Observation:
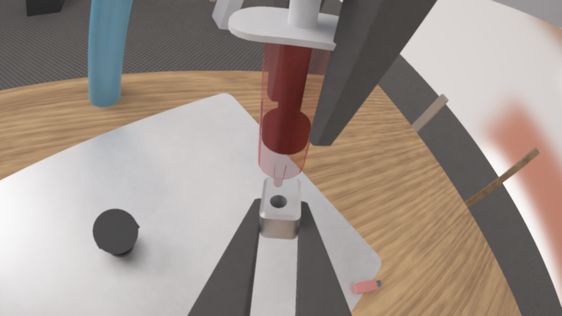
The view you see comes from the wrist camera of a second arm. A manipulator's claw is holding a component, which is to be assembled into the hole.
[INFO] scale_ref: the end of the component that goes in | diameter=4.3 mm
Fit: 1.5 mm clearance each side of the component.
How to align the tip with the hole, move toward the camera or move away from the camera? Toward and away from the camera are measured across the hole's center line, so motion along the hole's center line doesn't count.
Toward

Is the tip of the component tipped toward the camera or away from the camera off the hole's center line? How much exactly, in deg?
Away, 10 degrees

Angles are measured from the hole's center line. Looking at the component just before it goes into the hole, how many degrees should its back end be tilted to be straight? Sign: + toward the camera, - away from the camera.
-10°

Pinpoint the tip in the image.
(277, 183)

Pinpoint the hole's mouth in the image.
(278, 201)

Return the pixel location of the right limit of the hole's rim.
(287, 201)

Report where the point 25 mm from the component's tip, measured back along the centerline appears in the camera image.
(284, 140)

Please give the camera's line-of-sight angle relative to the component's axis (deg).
34 degrees

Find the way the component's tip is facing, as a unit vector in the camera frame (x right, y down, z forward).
[-0.09, 0.63, 0.77]

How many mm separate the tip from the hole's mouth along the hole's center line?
9.1 mm

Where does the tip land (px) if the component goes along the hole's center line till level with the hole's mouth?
(276, 198)
